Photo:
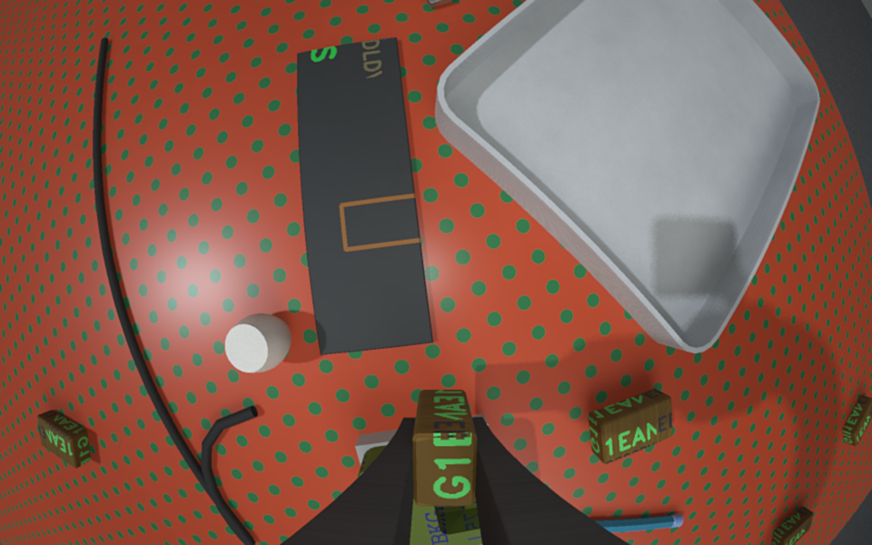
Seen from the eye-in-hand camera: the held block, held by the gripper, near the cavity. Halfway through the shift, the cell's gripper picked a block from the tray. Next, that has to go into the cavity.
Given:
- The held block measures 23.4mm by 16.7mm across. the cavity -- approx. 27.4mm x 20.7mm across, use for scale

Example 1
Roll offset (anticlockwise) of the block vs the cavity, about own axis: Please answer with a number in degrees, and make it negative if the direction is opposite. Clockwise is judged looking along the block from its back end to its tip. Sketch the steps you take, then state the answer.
Across its tip, its midline runs from [421, 419] to [462, 419]
Matched to the cavity, that would run from [422, 422] to [462, 415]
So it's rolled about 10° clockwise
Final answer: -10
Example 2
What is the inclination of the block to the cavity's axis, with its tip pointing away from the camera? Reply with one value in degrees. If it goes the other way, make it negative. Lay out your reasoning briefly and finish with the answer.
Tip at [442, 419]
30 mm back along its center line: [444, 456]
If it were straight, that would be at [448, 456]
The difference has a component of 0.6 px nearer to the camera
At about 2.96 px/mm, that's 0.6 / 2.96 = 0.2 mm
Its back end leans asin(0.2 / 30) = 0° that way
Final answer: 0
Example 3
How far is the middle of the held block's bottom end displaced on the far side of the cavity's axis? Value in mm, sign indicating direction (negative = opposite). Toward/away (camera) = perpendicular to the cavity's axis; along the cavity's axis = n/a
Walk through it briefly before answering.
Tip at [442, 419], cavity at [460, 506]
Gap along the axis ≈ 0.5 mm
Pushed straight in, it lands at [442, 418]
Its miss has a component of 90.0 px nearer to the camera
Scale that way ≈ 2.22 px/mm
Offset = 90.0 / 2.22 = 40.5 mm
Final answer: -40.5
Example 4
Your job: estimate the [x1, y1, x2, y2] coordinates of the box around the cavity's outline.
[428, 474, 490, 535]
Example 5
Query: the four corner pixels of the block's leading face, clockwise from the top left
[421, 391], [463, 391], [462, 445], [422, 445]
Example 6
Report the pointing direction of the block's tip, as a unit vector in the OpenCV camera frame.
[0.00, 0.00, 1.00]
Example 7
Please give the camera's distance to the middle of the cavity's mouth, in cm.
16.3 cm
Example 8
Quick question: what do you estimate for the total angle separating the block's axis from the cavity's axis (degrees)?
2°
